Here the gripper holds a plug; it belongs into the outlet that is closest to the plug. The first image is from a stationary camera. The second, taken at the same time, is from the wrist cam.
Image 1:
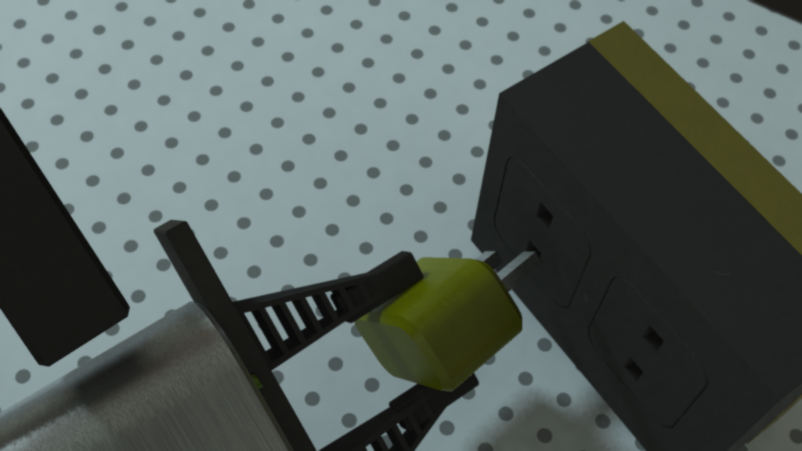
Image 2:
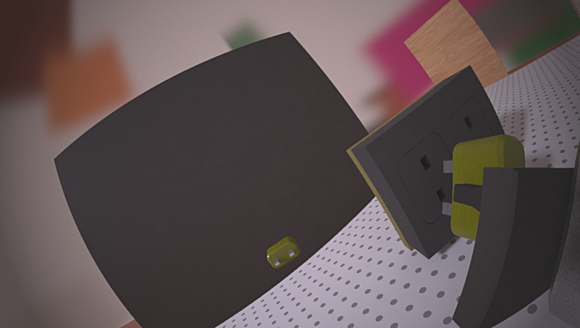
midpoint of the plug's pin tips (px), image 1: x=513, y=256
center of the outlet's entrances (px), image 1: x=538, y=235
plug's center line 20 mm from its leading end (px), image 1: x=464, y=297
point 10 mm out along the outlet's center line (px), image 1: x=511, y=252
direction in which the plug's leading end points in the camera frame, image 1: [0.74, -0.57, 0.35]
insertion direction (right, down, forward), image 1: [0.82, -0.49, 0.31]
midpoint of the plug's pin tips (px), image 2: x=445, y=187
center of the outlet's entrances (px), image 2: x=434, y=179
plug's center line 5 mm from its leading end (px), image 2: x=451, y=187
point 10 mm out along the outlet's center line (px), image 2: x=444, y=180
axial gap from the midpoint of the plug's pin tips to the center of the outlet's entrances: 8 mm
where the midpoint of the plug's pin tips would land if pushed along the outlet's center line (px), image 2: x=437, y=185
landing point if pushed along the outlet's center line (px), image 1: x=535, y=242
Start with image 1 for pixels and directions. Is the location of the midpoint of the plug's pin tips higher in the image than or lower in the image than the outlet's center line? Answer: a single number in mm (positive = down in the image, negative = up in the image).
1
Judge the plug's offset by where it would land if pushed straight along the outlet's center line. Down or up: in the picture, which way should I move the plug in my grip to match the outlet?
up
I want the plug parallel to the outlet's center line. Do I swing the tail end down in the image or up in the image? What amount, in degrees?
6° up
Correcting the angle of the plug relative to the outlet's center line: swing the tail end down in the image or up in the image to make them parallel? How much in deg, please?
6° up
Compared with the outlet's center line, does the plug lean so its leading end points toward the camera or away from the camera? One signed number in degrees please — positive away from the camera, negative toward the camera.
2
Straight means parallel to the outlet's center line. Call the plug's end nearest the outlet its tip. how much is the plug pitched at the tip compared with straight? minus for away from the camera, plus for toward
-2°
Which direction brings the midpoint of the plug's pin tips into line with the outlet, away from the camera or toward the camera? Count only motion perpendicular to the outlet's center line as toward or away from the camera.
toward
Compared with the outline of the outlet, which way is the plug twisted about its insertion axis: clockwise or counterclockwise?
It's twisted clockwise.
